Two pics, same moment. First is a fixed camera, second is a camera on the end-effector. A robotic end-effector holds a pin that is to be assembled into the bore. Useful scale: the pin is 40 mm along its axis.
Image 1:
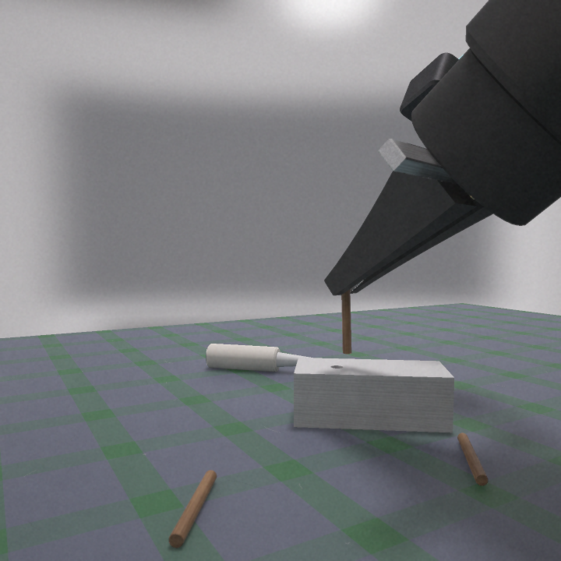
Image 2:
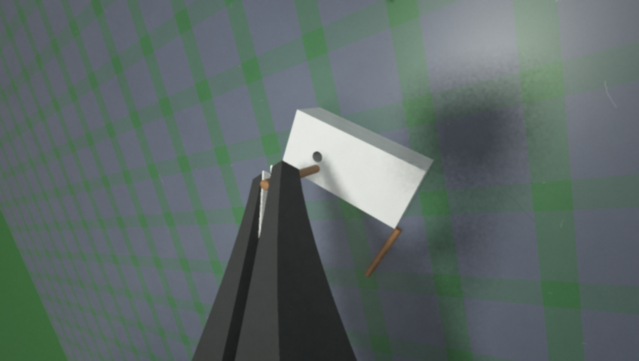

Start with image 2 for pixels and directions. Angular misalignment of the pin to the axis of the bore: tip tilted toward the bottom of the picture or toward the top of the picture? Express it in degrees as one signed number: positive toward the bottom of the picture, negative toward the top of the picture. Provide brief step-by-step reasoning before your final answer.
Tip at (316, 168)
30 mm back along its center line: (280, 179)
If it were straight, that would be at (281, 184)
The difference has a component of 4.8 px toward the top of the picture
At about 2.4 px/mm, that's 4.8 / 2.4 = 2.0 mm
Its tail end leans asin(2.0 / 30) = 4° that way, so its tip points toward the bottom of the picture
Answer: 4
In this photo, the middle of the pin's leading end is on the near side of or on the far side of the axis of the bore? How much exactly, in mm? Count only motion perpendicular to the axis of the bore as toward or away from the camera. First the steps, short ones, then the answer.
Image 2: tip at (316, 168), bore at (317, 156)
Image 1: tip at (347, 353), bore at (336, 366)
Let g be the gap along the axis, d the offset away from image 2's camera, and s the offset downward in image 2
s ≈ 5.4 mm
In image 2 it looks 2.6 mm out along the axis: 0.52 g + 0.85 d - 0.03 s = 2.6
In image 1 it looks 6.4 mm out along the axis: 0.97 g - 0.17 d - 0.16 s = 6.4
Solving: g = 7.3 mm, d = -1.2 mm
Answer: Near side, 1.2 mm
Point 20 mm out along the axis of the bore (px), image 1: (337, 325)
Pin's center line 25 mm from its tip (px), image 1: (346, 300)
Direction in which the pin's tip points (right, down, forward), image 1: [0.02, 1.00, 0.01]
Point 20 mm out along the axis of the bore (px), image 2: (296, 165)
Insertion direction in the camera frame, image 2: [0.48, -0.26, 0.84]
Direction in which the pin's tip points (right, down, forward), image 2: [0.49, -0.19, 0.85]
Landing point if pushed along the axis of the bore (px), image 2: (323, 165)
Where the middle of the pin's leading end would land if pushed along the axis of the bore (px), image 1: (347, 368)
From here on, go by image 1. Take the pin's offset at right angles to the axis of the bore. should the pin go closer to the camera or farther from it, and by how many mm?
farther from the camera, 2.7 mm
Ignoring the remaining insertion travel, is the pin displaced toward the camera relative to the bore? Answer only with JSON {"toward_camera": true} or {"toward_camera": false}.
{"toward_camera": true}
